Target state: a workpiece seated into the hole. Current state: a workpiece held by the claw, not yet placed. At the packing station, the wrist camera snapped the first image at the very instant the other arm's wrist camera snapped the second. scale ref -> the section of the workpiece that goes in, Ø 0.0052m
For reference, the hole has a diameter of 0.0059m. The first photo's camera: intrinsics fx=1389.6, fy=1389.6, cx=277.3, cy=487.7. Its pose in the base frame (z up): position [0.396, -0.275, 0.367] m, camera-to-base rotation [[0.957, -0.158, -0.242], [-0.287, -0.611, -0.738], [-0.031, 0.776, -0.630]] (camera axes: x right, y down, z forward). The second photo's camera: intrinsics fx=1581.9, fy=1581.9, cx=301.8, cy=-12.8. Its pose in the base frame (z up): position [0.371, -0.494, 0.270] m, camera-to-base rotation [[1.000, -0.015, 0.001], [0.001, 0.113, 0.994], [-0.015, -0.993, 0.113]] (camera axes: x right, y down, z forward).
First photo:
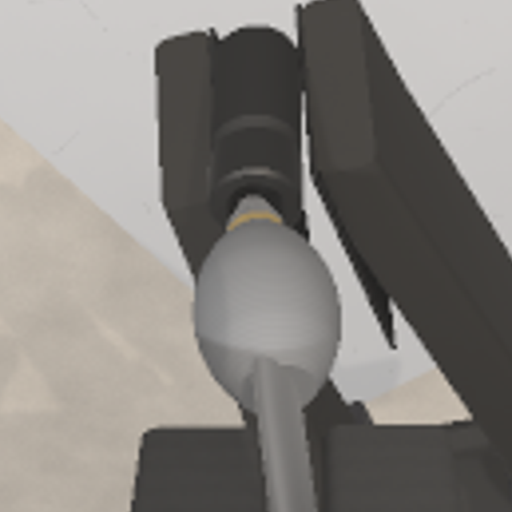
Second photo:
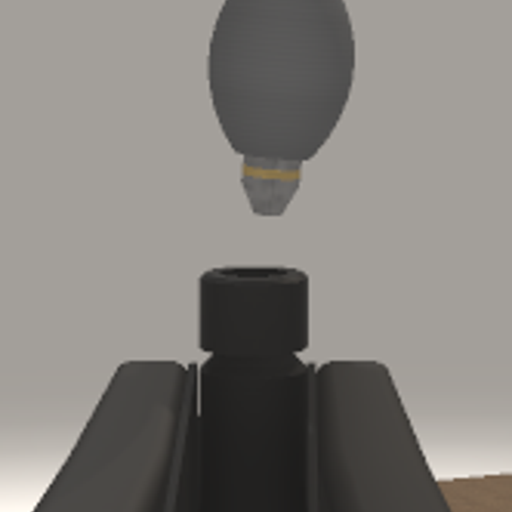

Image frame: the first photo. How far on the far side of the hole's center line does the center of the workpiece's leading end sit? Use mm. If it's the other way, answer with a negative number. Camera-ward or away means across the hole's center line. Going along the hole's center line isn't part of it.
-4.4

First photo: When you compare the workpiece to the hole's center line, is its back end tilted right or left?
right
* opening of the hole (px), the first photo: (255, 207)
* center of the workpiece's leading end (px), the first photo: (252, 206)
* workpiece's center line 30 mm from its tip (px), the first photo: (287, 470)
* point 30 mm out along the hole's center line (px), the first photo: (253, 455)
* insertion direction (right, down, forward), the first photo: [0.00, -0.81, 0.58]
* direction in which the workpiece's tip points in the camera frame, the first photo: [-0.10, -0.82, 0.56]
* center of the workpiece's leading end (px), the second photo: (267, 214)
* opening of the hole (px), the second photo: (253, 272)
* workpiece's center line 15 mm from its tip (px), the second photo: (283, 44)
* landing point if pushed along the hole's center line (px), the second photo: (267, 265)
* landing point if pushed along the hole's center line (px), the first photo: (252, 172)
